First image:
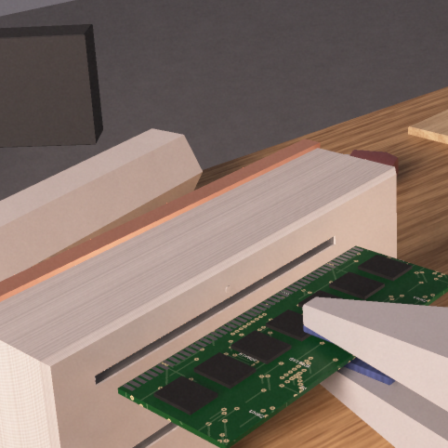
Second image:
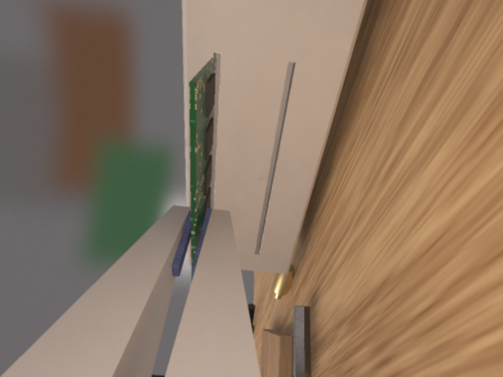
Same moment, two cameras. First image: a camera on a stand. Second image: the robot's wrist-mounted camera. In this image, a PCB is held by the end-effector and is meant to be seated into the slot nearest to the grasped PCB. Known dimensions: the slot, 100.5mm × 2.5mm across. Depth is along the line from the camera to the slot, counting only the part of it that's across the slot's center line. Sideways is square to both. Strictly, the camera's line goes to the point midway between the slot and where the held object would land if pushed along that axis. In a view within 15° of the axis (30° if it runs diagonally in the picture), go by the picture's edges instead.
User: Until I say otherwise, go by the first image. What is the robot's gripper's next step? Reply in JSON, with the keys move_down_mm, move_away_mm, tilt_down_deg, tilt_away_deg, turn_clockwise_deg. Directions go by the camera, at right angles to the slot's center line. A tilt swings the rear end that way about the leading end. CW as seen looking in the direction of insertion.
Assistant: {"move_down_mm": -0.1, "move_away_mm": 0.1, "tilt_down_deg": 0, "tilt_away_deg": 0, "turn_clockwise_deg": 0}

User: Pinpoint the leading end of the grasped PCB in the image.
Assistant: [249, 311]

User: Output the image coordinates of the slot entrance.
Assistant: [228, 302]

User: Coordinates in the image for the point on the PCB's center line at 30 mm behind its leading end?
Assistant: [335, 346]

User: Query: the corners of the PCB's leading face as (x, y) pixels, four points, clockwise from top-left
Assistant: [124, 383], [350, 248], [350, 253], [125, 388]

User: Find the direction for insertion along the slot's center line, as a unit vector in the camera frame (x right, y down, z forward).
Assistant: [-0.72, -0.17, 0.68]

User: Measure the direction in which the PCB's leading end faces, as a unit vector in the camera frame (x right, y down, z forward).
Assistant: [-0.71, -0.18, 0.68]

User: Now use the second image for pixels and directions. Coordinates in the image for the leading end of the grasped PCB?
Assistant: [209, 183]

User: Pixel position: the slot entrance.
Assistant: [212, 174]

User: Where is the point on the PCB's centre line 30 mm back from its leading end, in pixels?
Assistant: [197, 230]

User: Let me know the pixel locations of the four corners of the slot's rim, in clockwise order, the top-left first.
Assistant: [213, 57], [220, 58], [211, 248], [206, 248]

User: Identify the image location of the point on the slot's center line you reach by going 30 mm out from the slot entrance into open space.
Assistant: [201, 215]

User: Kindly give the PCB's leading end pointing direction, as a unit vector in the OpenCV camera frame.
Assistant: [0.01, -0.55, 0.83]

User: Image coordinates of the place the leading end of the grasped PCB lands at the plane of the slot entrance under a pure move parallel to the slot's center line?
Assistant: [212, 174]

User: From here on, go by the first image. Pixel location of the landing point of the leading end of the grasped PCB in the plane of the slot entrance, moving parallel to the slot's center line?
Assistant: [228, 303]
